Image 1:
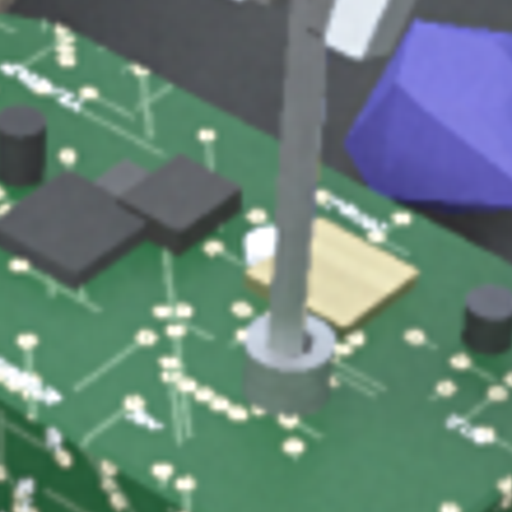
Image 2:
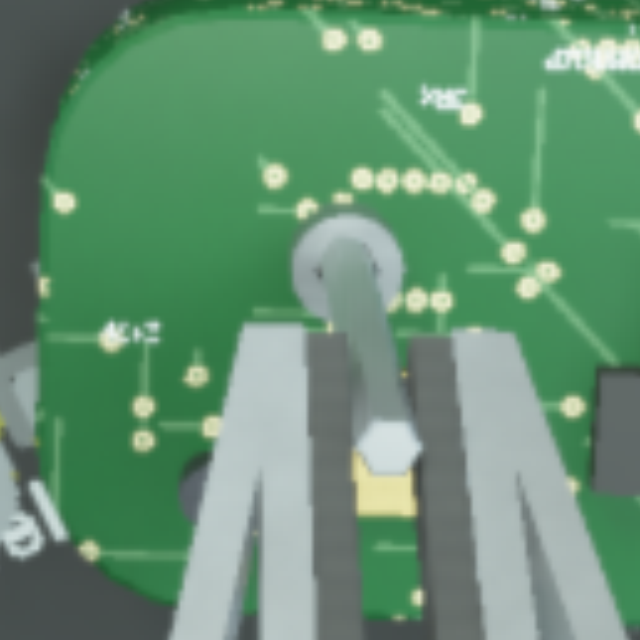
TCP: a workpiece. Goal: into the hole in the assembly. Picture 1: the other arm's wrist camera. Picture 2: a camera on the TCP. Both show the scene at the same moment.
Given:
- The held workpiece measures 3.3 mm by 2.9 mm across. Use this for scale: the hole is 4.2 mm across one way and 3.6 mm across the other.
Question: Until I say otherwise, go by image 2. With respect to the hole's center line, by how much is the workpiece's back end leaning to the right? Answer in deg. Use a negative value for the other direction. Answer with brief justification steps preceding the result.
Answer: Tip at (345, 258)
30 mm back along its center line: (372, 376)
If it were straight, that would be at (372, 376)
The difference has a component of 0.0 px to the right
At about 18.61 px/mm, that's 0.0 / 18.61 = 0.0 mm
Its back end leans asin(0.0 / 30) = 0° that way
Answer: 0
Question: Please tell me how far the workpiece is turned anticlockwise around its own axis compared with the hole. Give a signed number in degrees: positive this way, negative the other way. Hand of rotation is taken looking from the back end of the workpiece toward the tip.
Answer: +1
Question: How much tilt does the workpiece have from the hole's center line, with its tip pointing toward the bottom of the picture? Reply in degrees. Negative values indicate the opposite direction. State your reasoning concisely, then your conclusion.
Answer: Tip at (345, 258)
30 mm back along its center line: (372, 376)
If it were straight, that would be at (372, 376)
The difference has a component of 0.0 px toward the top of the picture
At about 18.03 px/mm, that's 0.0 / 18.03 = 0.0 mm
Its back end leans asin(0.0 / 30) = 0° that way
Answer: 0
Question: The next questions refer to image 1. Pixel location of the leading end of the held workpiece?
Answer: (285, 345)
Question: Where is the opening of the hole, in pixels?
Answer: (290, 340)
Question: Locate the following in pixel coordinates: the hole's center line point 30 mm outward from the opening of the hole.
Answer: (314, 28)
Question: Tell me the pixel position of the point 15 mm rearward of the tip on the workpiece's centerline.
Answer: (296, 194)
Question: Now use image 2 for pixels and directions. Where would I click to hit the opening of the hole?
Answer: (347, 270)
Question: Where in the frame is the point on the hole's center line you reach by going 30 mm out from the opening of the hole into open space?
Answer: (375, 391)
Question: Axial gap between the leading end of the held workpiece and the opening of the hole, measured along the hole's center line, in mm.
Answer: 0.1 mm
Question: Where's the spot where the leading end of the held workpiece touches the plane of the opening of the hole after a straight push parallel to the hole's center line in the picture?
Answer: (345, 257)
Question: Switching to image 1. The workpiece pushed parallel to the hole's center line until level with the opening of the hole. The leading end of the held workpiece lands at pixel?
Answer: (285, 346)
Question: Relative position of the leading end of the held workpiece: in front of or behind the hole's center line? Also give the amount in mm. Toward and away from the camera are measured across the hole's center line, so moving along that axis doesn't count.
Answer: 0.8 mm in front
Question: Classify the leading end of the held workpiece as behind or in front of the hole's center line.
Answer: In front
